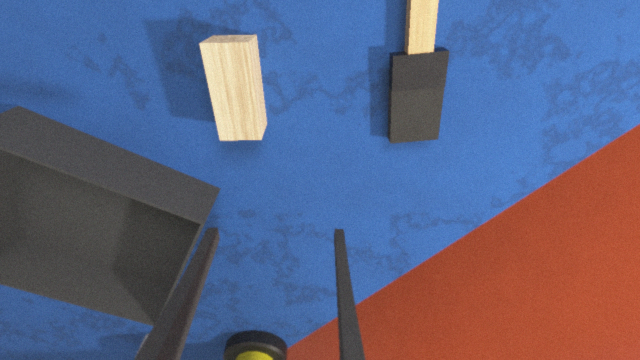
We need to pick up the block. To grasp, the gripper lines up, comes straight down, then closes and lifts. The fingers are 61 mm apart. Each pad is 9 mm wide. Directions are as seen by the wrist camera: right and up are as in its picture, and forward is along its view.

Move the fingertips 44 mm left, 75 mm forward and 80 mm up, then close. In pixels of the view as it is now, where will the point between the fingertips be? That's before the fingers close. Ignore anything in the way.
(232, 112)

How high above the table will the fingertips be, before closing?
21 mm

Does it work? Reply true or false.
true

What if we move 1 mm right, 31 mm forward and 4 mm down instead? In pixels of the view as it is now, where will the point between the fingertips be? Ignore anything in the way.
(285, 230)

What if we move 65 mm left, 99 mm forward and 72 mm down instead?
(215, 298)
